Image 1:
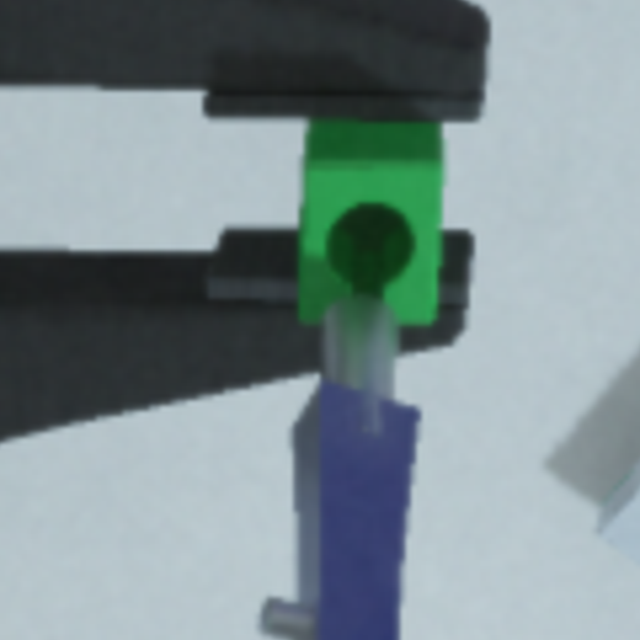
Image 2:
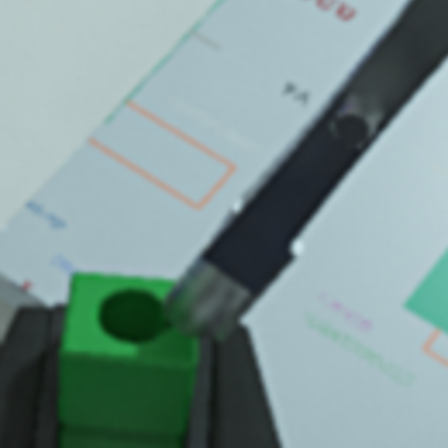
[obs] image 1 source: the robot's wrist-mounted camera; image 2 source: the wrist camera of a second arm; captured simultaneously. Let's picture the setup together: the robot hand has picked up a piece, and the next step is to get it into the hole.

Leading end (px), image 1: (359, 321)
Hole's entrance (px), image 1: (369, 246)
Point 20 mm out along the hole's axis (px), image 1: (364, 379)
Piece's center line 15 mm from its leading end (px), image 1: (352, 499)
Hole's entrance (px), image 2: (132, 315)
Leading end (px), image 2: (190, 313)
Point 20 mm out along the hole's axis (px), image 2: (149, 126)
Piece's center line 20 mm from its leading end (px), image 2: (329, 145)
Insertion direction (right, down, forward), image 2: [0.04, 0.61, 0.80]
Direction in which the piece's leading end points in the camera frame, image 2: [-0.34, 0.53, 0.78]
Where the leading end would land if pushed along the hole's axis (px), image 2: (188, 324)
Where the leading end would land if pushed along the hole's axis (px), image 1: (359, 313)
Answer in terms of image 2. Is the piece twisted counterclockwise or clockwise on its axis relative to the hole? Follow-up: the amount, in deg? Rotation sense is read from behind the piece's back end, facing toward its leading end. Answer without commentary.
22° clockwise
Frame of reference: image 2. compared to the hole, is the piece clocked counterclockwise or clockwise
clockwise
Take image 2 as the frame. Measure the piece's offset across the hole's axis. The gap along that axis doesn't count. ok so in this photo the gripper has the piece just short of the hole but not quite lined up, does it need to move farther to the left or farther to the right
farther to the left
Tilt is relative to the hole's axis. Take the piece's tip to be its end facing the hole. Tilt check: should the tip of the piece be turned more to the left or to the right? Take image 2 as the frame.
right
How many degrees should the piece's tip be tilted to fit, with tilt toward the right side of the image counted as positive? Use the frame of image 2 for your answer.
22°
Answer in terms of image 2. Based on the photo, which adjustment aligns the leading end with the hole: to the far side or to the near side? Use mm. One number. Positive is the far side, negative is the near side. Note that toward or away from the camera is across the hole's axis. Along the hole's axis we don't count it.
0.3
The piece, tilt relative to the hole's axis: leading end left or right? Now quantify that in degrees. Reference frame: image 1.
0°
